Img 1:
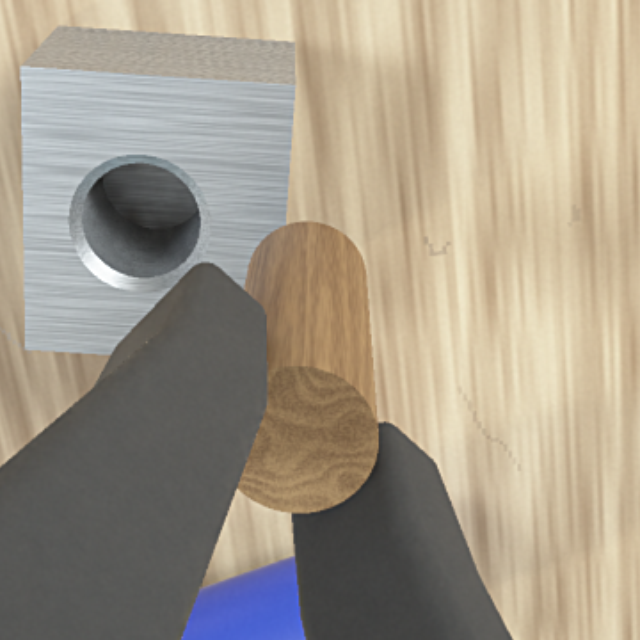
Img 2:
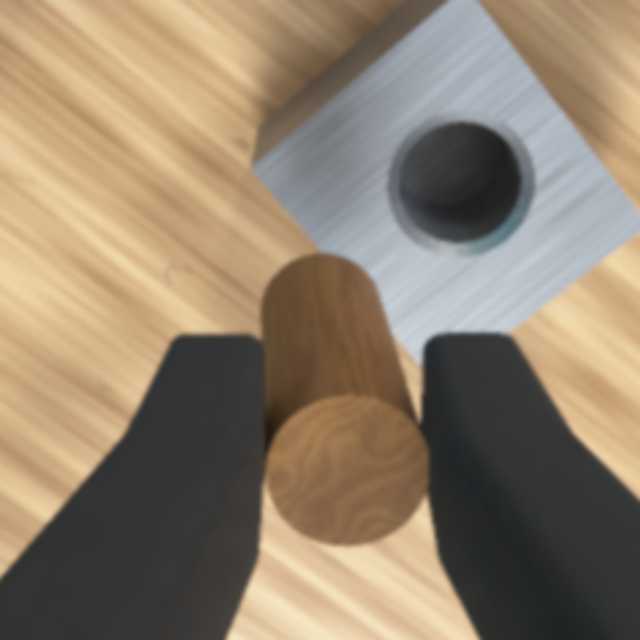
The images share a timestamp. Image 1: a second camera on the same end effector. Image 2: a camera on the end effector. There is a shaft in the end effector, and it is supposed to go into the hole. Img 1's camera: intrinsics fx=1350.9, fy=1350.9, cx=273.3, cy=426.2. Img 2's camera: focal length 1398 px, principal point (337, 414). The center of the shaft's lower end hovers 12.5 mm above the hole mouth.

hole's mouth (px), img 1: (140, 225)
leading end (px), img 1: (306, 279)
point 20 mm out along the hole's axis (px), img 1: (123, 275)
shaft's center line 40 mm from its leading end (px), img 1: (299, 407)
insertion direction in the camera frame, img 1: [0.01, -0.43, 0.90]
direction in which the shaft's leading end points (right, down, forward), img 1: [0.04, -0.41, 0.91]
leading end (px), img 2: (321, 312)
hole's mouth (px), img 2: (461, 185)
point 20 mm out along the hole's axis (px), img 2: (479, 223)
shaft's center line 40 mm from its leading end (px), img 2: (342, 439)
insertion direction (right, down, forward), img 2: [-0.02, -0.37, 0.93]
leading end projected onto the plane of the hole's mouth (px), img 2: (320, 283)
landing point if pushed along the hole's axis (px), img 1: (305, 247)

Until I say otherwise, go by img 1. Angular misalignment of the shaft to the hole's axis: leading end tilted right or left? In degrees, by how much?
right, 2 degrees

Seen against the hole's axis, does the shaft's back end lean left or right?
left

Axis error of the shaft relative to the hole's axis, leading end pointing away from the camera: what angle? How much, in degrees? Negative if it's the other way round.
1

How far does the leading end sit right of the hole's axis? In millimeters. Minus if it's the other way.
22

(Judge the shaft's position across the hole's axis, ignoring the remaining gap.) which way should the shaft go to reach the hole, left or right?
left

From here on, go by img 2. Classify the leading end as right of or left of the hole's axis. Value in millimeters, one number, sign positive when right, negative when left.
-18

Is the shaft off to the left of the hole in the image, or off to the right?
It's off to the left.
